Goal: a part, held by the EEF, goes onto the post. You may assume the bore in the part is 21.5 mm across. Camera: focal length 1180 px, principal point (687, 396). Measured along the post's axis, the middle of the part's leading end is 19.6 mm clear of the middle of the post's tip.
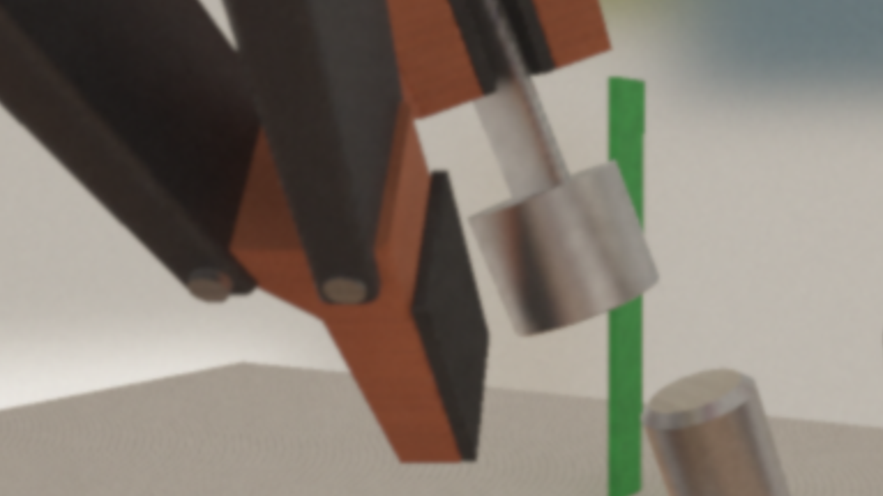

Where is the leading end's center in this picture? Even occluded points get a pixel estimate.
(588, 306)
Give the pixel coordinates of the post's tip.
(694, 389)
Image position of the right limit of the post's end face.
(740, 373)
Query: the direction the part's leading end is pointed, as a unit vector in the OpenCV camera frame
[0.35, 0.90, 0.25]
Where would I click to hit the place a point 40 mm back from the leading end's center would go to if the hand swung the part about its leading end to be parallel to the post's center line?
(498, 59)
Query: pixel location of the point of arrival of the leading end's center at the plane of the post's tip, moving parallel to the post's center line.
(627, 414)
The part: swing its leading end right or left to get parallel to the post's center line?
Left
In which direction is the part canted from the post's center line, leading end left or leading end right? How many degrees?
Right, 2°
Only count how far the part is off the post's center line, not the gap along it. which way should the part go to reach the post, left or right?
right
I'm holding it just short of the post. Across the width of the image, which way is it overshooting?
To the left.
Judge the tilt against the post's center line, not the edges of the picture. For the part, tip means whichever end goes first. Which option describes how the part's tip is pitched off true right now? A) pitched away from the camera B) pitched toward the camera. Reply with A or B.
B
